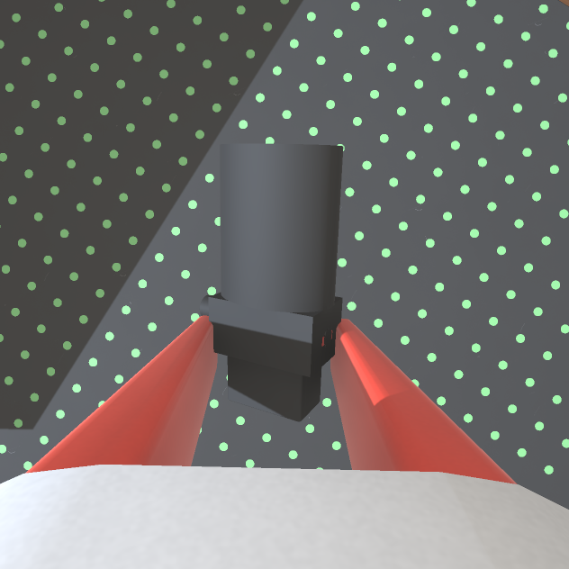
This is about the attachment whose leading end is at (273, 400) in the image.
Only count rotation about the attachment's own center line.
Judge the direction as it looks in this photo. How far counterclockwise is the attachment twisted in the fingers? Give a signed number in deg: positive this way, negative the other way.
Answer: -29
